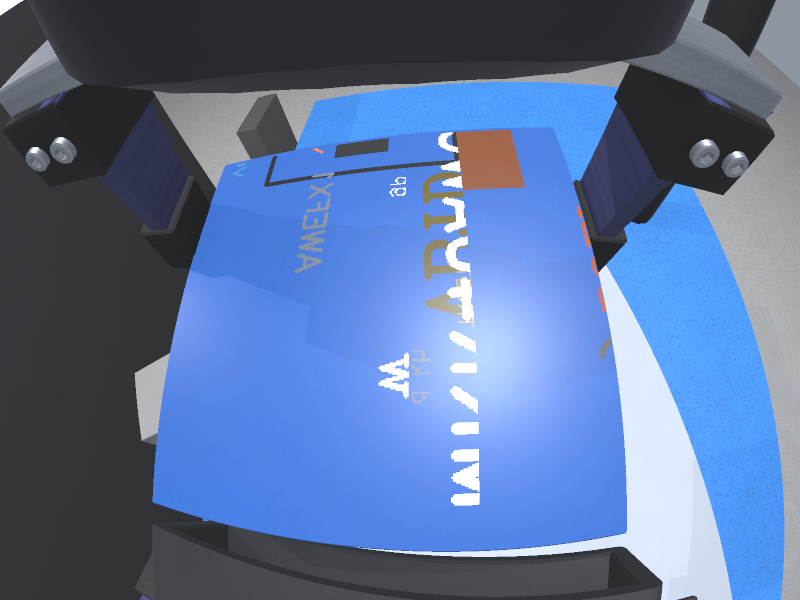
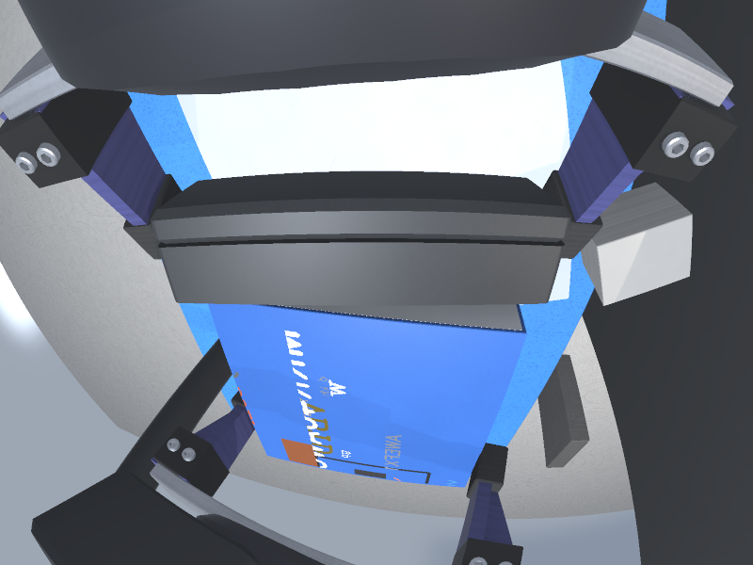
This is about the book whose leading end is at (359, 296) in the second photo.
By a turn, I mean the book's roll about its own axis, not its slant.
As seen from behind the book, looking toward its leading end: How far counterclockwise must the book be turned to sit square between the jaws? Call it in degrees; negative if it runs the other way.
+9.8
